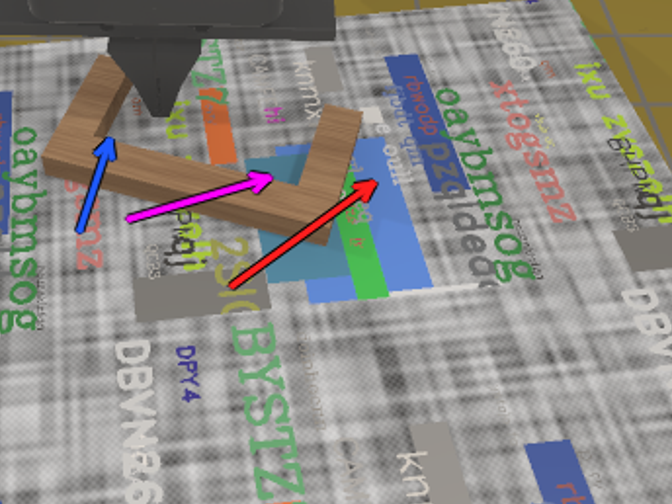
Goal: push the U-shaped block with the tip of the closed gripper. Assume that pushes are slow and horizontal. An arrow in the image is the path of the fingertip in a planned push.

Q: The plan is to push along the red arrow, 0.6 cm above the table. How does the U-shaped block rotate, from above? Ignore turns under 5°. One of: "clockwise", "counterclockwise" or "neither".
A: counterclockwise
